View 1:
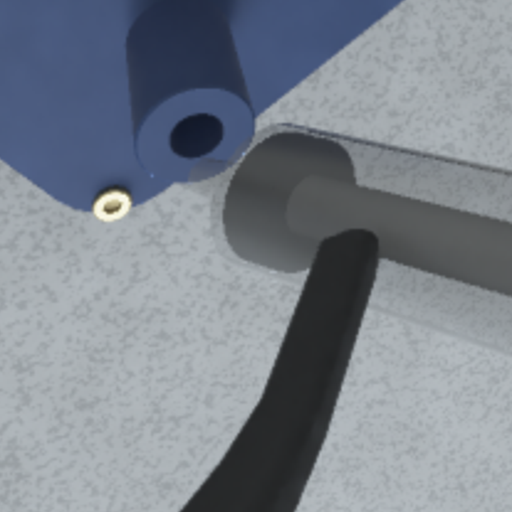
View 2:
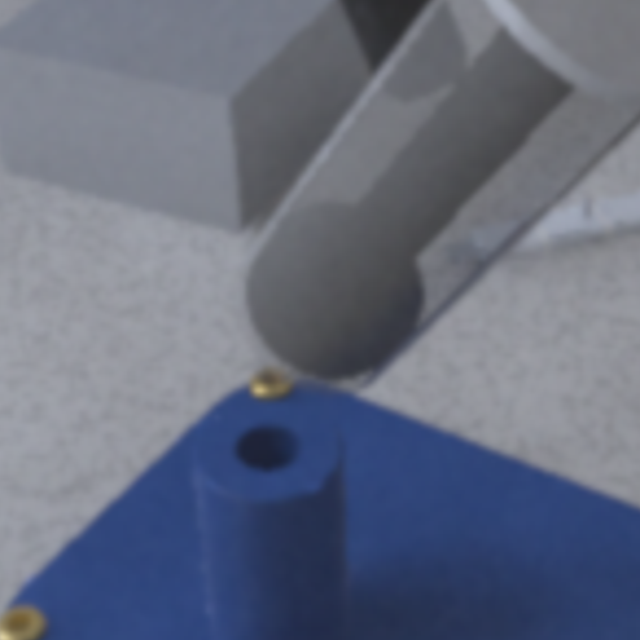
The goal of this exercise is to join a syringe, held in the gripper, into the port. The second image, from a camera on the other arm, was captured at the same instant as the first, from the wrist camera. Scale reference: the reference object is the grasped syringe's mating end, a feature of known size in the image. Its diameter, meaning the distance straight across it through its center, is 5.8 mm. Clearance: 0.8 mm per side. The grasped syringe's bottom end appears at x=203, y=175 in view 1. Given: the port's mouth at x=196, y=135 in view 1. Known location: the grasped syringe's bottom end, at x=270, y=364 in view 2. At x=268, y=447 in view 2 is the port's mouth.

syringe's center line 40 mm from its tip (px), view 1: x=426, y=236
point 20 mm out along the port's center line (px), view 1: x=213, y=222
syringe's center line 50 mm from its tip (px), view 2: x=493, y=109
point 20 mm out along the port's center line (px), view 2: x=258, y=299
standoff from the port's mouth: 11 mm
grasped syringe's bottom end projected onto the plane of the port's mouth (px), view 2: x=275, y=444
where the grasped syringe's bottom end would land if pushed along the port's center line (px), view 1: x=194, y=130
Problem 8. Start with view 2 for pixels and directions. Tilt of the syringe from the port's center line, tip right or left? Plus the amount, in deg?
left, 22°
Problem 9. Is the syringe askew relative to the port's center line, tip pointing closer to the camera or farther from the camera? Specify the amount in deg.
farther, 27°
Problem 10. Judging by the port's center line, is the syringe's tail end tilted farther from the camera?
no
